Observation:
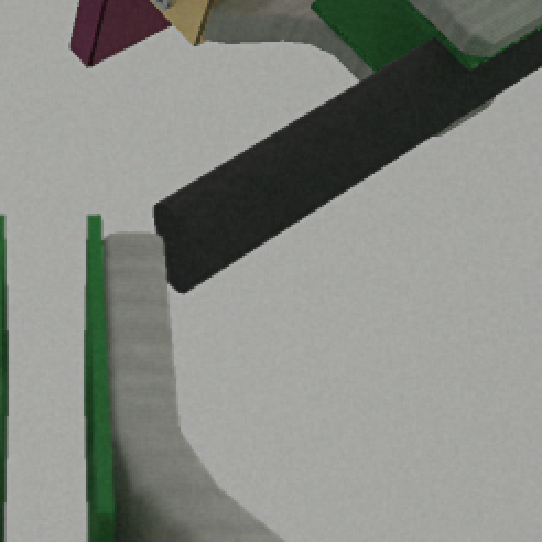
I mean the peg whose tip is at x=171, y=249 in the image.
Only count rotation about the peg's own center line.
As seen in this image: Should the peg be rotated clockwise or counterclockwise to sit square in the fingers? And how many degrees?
28° clockwise
